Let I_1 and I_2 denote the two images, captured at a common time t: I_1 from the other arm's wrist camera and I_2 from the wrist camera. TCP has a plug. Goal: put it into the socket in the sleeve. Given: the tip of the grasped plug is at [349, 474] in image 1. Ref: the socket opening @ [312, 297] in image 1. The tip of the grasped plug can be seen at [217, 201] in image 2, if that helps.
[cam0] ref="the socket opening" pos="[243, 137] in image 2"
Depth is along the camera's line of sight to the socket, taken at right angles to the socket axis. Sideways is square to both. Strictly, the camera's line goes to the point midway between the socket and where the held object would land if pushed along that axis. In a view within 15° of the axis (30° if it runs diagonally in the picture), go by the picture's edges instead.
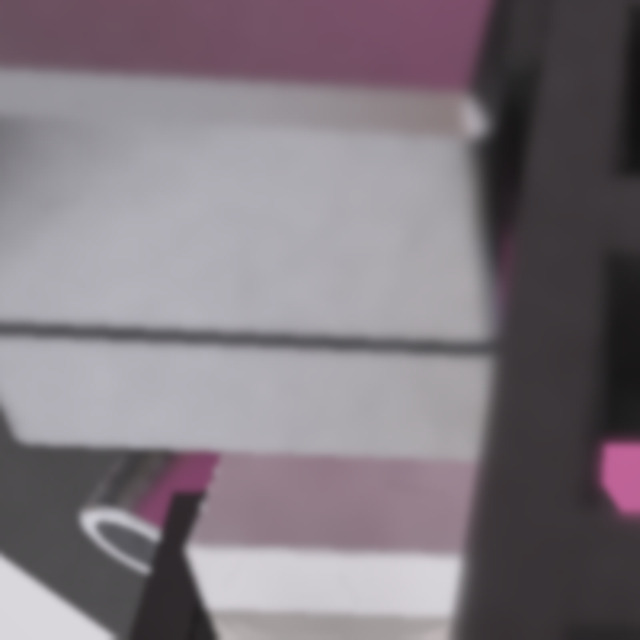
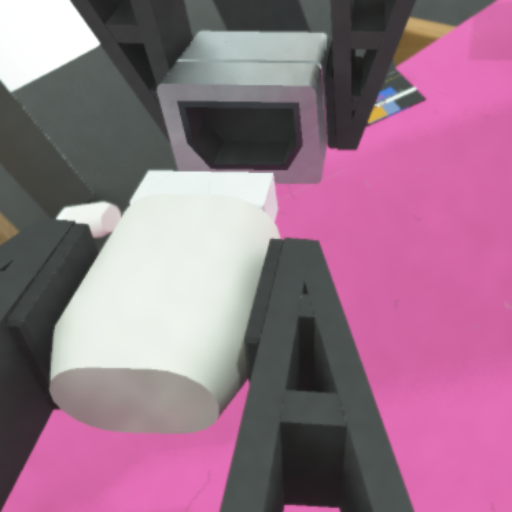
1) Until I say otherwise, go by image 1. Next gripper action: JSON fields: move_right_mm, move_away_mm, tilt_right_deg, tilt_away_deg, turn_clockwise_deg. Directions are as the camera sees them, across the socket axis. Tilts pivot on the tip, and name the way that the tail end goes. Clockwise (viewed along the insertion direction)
{"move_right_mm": 0.0, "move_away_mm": 0.0, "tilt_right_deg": 0, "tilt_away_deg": 0, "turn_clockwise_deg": 0}
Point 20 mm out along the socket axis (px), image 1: [351, 485]
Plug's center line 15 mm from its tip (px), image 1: [372, 586]
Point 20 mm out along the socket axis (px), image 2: [215, 205]
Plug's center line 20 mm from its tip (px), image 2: [178, 298]
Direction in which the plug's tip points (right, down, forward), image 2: [0.03, -0.66, 0.75]
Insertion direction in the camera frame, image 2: [0.02, -0.66, 0.75]
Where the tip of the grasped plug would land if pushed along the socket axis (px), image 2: [243, 137]
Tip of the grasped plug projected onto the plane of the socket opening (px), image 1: [312, 296]

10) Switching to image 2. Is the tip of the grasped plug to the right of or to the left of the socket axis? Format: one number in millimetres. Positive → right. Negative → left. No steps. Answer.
0
